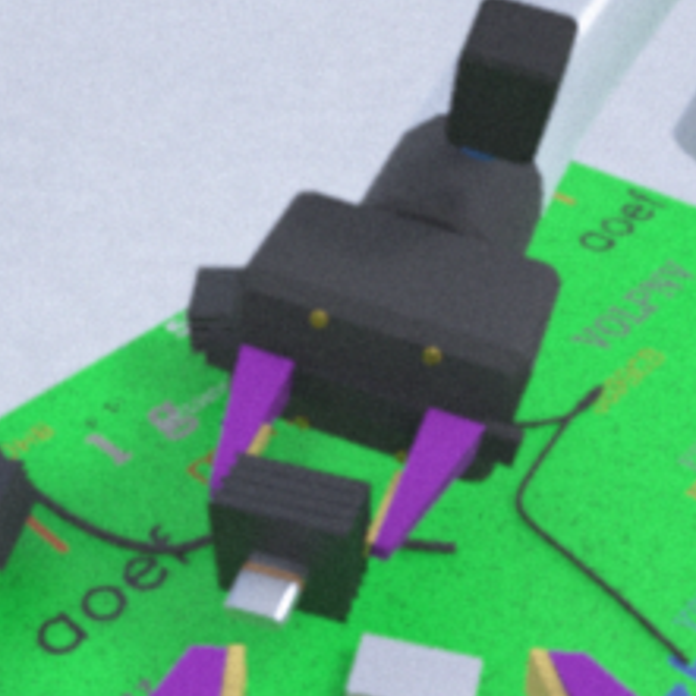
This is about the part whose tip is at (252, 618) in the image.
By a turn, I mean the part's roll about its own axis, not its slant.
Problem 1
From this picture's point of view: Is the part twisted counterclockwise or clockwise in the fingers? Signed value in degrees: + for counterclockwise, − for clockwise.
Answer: 8
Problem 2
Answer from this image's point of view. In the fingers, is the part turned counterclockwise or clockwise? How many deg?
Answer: Counterclockwise, 8 deg
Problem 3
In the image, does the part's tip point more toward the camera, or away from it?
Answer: Toward
